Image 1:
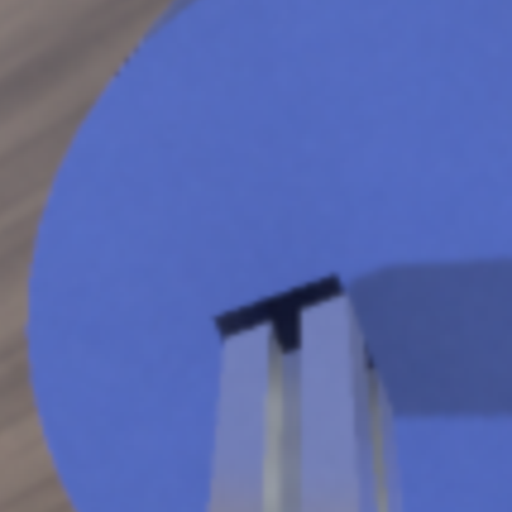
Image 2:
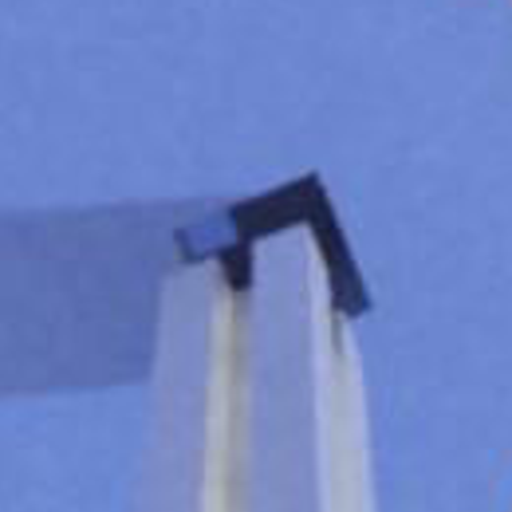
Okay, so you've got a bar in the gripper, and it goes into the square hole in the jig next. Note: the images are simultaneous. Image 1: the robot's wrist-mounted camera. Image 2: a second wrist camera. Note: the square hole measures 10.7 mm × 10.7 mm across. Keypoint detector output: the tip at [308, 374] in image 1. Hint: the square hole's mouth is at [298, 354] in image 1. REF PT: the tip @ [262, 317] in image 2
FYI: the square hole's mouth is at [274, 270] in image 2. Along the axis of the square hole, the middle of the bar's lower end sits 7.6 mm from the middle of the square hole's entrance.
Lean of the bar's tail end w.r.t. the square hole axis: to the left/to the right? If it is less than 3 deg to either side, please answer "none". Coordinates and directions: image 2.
left

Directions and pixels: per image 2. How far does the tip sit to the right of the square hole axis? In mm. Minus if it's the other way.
-1.7

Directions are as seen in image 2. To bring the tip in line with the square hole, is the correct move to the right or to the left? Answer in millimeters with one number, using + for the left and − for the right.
-1.7
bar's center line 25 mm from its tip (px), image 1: [310, 492]
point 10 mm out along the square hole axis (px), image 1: [286, 397]
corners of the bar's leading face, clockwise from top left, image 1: [224, 339], [346, 294], [392, 409], [271, 453]
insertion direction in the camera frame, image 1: [0.11, -0.36, 0.92]
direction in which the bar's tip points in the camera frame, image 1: [0.02, -0.35, 0.94]
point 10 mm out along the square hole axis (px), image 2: [288, 312]
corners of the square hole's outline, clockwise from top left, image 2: [171, 230], [318, 169], [374, 309], [230, 368]
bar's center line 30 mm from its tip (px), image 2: [262, 482]
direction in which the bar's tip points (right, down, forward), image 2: [0.02, -0.35, 0.94]
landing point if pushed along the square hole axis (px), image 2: [252, 285]
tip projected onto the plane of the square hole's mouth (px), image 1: [317, 343]

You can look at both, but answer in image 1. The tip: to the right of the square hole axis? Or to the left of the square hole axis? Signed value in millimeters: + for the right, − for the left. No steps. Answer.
1.2

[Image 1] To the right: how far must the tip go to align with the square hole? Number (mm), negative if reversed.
-1.2

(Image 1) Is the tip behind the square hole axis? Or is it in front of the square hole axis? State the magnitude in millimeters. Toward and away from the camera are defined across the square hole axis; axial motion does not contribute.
in front, 1.4 mm
